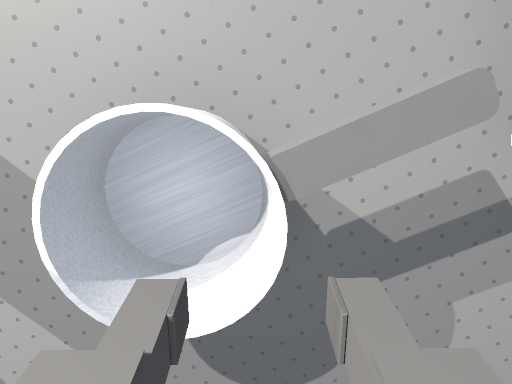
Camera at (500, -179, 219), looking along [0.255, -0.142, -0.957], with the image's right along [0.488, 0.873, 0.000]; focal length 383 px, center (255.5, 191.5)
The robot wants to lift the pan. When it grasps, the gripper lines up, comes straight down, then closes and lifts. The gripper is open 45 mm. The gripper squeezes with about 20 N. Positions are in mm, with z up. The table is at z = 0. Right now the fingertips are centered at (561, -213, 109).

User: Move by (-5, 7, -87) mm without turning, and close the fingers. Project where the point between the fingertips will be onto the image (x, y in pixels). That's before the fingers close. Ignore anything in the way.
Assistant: (263, 196)

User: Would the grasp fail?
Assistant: No.
